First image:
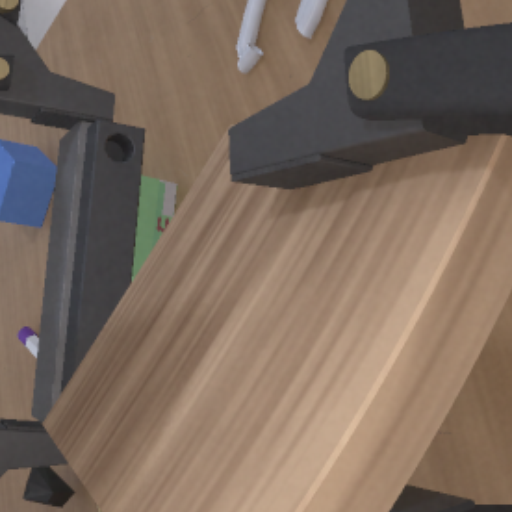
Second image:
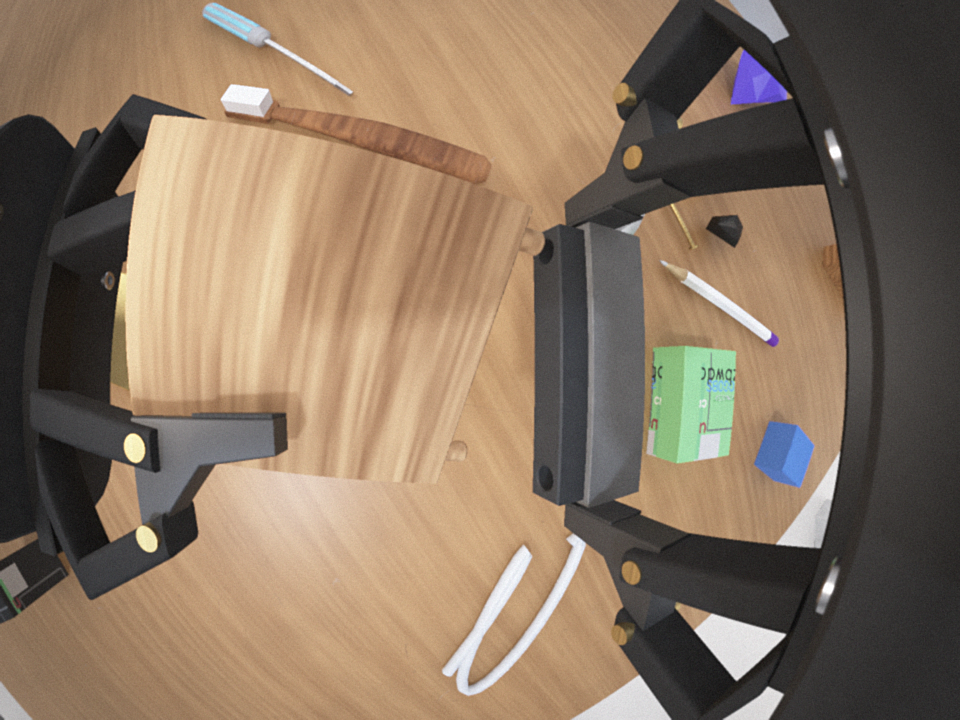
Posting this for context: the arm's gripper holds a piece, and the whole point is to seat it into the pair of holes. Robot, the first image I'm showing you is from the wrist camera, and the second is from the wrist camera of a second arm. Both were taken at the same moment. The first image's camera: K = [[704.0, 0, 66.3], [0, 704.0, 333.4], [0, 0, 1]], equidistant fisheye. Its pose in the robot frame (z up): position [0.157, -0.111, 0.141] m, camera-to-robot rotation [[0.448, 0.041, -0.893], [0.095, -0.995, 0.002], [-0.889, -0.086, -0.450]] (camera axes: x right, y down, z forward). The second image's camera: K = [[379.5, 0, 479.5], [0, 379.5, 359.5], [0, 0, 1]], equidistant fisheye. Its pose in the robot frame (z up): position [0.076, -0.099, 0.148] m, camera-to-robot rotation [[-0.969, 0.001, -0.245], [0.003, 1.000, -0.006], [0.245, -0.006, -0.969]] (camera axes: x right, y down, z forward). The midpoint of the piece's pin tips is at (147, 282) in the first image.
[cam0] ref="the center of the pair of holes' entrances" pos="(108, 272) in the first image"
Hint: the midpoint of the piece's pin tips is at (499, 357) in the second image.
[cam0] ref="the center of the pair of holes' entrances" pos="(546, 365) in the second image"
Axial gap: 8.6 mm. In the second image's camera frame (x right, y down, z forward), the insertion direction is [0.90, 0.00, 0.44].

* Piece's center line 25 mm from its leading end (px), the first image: (208, 300)
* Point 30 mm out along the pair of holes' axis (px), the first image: (173, 259)
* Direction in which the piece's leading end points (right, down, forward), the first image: [-0.23, -0.17, 0.96]
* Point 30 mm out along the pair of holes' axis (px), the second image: (401, 366)
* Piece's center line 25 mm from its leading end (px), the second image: (377, 335)
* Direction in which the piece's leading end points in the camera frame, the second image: [0.89, 0.15, 0.44]
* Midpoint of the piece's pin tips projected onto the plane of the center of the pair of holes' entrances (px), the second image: (534, 357)
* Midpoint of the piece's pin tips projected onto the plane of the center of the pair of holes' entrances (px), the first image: (131, 284)

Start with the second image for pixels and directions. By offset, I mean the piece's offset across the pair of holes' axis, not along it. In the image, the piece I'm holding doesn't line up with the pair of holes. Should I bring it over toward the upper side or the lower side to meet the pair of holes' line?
lower

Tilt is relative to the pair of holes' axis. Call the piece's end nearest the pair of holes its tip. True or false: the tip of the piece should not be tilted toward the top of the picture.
False

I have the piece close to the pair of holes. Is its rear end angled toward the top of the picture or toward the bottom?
Top

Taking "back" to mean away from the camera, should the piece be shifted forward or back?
forward

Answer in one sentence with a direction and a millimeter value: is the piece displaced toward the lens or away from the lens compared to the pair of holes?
It is displaced 5 mm away from the lens.

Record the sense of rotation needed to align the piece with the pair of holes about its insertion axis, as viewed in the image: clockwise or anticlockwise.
anticlockwise

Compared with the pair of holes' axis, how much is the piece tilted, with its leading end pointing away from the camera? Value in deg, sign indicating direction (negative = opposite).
0

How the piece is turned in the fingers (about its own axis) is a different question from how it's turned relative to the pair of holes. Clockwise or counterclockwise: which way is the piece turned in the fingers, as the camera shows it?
clockwise

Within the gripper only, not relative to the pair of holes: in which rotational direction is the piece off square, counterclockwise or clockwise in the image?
Clockwise

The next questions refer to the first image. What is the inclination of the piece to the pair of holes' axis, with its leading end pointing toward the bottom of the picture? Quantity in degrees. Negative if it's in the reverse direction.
-8

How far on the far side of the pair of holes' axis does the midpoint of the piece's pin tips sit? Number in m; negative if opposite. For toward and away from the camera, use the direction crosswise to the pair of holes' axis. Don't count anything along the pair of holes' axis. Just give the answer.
0.004

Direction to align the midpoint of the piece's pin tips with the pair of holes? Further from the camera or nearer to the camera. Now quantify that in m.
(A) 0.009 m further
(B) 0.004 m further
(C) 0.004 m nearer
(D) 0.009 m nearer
C
